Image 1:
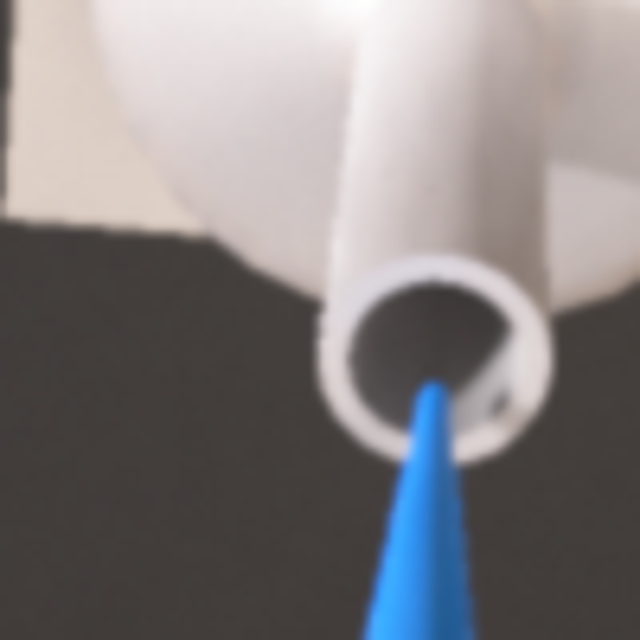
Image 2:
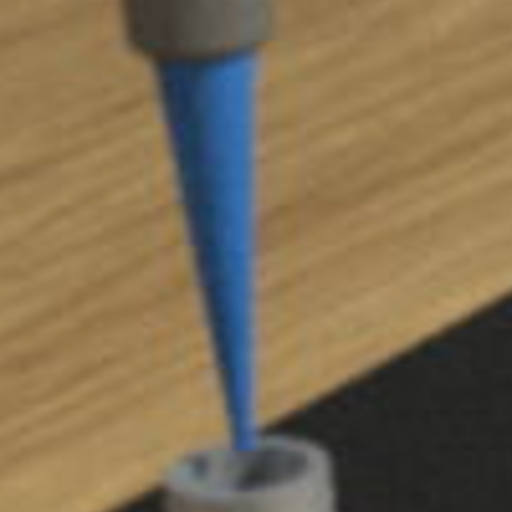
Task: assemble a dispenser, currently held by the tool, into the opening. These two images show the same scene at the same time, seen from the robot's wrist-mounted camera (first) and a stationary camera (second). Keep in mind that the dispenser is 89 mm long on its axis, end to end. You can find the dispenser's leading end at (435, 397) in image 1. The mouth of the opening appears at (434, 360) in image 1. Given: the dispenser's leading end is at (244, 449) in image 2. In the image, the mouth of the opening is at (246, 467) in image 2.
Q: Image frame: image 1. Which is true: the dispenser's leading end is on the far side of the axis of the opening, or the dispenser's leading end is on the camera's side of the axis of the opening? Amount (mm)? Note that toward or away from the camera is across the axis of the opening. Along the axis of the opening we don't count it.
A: far side, 1.9 mm
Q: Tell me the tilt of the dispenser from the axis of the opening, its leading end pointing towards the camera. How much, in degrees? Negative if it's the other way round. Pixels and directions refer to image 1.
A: 0
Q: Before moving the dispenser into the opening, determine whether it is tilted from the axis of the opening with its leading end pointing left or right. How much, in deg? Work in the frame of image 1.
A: 0°
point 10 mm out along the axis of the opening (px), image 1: (428, 463)
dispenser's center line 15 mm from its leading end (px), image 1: (425, 561)
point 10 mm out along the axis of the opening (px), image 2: (235, 365)
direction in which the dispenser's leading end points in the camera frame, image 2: [0.05, 0.93, 0.37]
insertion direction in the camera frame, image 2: [0.05, 0.93, 0.37]
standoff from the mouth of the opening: 1.1 mm
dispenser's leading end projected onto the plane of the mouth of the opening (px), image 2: (245, 460)
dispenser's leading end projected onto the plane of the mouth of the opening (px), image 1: (435, 386)
